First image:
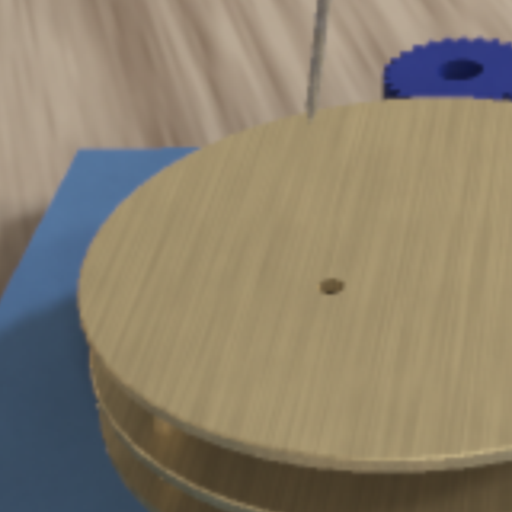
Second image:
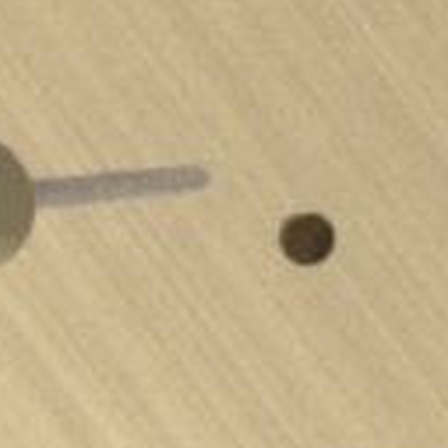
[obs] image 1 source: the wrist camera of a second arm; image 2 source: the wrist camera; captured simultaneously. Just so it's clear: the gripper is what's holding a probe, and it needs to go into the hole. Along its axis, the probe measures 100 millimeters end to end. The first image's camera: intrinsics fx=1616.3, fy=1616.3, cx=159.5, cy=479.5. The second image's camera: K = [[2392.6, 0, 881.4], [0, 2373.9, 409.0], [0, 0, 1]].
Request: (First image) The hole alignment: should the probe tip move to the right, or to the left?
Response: Right
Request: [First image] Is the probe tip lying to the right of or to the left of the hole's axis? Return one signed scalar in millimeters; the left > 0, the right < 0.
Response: 1.6
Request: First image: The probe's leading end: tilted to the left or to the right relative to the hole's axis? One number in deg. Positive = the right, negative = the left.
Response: -10
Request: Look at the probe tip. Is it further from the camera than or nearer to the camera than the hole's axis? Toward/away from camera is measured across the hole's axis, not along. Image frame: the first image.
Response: Nearer
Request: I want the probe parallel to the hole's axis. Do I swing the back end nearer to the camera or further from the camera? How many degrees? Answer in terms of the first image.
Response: 0°
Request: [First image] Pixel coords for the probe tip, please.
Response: [310, 124]
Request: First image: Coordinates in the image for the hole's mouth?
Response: [330, 286]
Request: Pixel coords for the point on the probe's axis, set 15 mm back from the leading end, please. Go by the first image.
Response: [319, 39]
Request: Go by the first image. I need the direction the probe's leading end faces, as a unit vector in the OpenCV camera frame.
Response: [-0.04, 0.77, 0.64]
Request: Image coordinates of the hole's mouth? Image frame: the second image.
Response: [306, 238]
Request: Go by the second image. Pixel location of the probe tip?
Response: [209, 176]
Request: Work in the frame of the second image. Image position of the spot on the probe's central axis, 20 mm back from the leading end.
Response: [101, 188]
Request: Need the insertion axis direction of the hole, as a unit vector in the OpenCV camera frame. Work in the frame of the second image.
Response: [-0.03, -0.01, 1.00]
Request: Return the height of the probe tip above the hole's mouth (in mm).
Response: 33.7
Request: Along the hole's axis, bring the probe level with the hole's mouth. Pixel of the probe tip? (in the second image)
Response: [304, 210]
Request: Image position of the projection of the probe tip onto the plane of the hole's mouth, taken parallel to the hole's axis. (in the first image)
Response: [322, 292]
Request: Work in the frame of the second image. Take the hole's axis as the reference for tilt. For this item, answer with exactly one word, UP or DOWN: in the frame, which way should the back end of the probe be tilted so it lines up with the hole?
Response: UP
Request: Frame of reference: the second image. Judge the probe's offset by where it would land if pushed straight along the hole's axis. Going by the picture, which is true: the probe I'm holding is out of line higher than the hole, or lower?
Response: higher
